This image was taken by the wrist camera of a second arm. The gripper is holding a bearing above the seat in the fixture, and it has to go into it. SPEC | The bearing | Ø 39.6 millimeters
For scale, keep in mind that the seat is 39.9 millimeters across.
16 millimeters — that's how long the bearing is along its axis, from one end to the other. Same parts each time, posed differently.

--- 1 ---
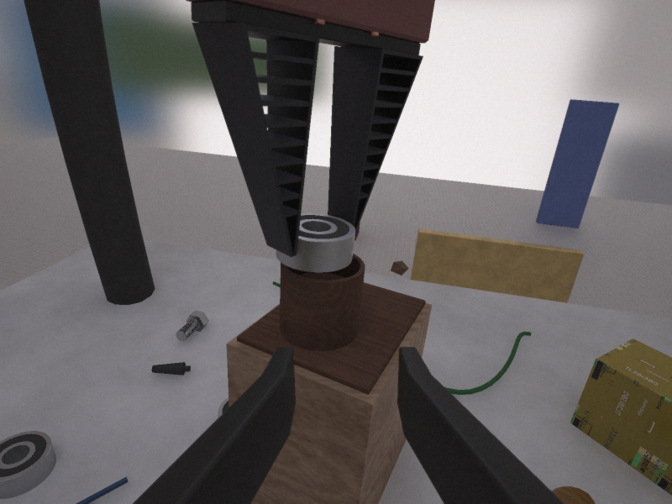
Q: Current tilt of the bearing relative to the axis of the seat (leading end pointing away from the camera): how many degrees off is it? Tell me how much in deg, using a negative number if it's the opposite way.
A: +0.5

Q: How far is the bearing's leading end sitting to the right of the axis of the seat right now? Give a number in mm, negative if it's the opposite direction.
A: -4.9
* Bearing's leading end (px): (314, 254)
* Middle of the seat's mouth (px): (323, 262)
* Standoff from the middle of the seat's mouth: 5.9 mm

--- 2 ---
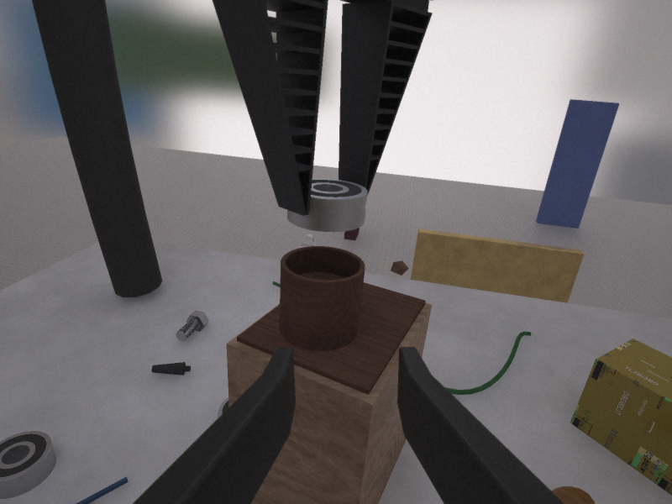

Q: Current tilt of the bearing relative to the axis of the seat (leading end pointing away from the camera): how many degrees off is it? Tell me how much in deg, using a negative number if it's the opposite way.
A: -0.2

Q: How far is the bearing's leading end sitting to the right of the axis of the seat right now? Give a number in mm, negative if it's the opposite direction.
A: +0.1
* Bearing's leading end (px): (326, 218)
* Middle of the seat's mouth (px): (323, 262)
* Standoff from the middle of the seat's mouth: 24.8 mm

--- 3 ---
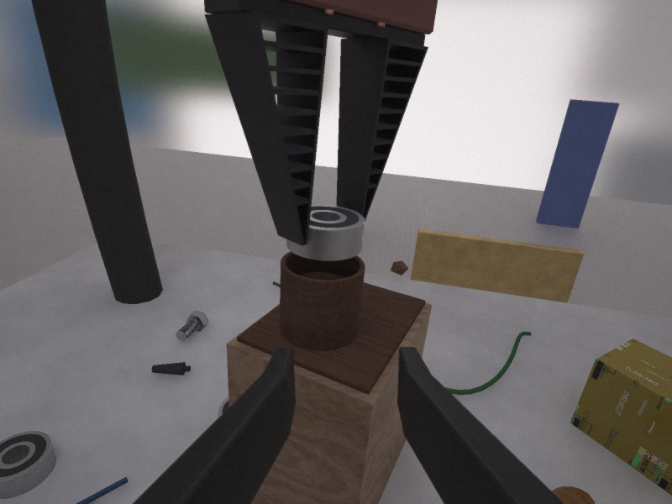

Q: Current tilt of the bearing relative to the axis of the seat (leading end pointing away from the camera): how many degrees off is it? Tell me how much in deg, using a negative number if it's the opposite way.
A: 0.0

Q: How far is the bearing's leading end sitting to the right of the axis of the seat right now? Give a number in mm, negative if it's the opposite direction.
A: 0.0
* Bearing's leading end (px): (324, 245)
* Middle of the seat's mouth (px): (323, 262)
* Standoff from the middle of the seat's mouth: 9.9 mm

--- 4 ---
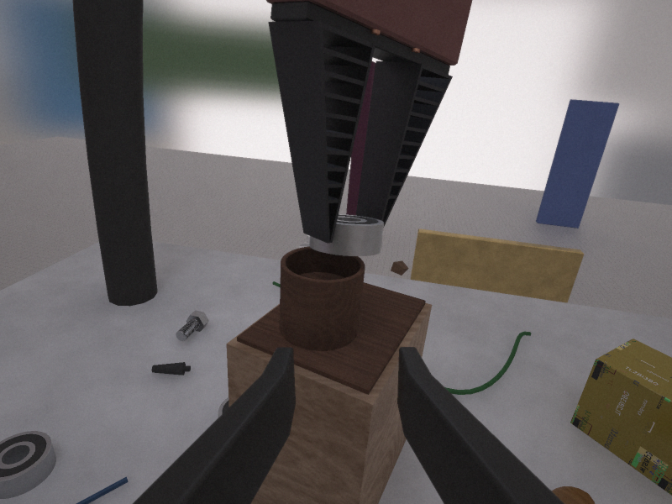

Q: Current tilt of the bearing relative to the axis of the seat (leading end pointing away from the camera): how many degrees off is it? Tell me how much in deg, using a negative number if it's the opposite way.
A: -11.0

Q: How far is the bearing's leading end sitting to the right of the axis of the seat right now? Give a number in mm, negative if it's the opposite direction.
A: +11.4
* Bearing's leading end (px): (345, 247)
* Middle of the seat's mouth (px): (323, 262)
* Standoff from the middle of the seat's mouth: 5.4 mm

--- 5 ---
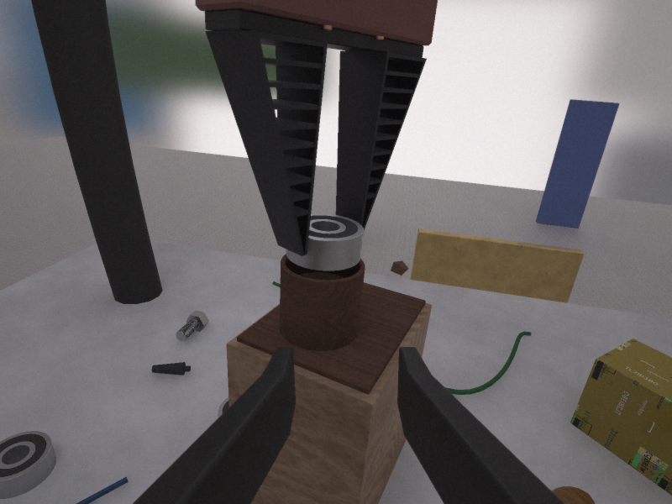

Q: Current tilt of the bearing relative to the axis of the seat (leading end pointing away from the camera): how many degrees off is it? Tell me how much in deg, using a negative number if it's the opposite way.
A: +0.3

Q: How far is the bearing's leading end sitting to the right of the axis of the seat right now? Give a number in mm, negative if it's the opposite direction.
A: 0.0
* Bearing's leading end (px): (323, 254)
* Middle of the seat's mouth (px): (323, 262)
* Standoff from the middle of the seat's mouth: 4.7 mm

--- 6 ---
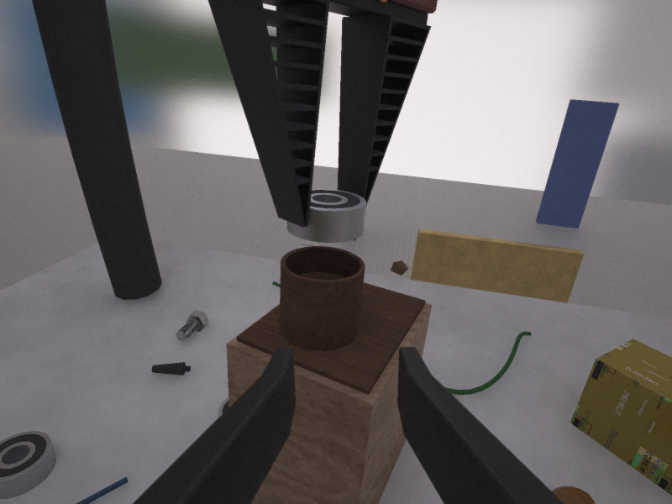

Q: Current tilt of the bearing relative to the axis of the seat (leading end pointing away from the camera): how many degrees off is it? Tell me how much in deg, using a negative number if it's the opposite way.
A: -0.4

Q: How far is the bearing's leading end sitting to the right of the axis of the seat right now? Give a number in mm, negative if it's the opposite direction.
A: 0.0
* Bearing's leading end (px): (325, 228)
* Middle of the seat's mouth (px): (323, 262)
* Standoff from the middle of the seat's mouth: 19.2 mm

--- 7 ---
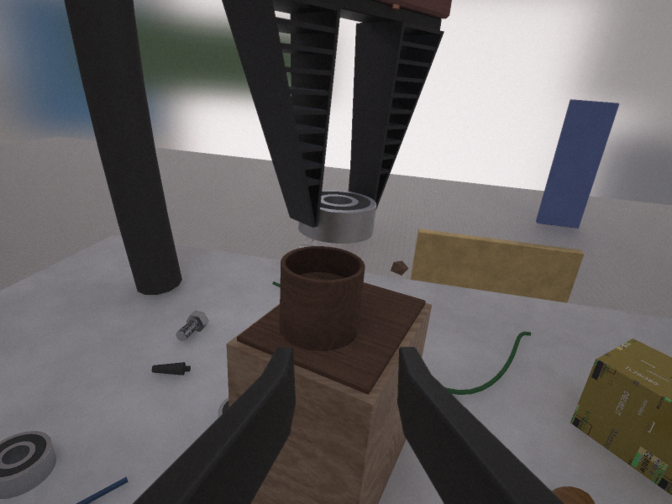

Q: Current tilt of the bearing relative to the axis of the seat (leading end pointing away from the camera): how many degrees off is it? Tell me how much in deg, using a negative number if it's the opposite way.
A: 0.0

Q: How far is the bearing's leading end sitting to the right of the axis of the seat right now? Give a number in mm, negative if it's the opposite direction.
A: +5.5
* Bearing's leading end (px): (335, 229)
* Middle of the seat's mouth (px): (323, 262)
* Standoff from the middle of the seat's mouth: 17.6 mm
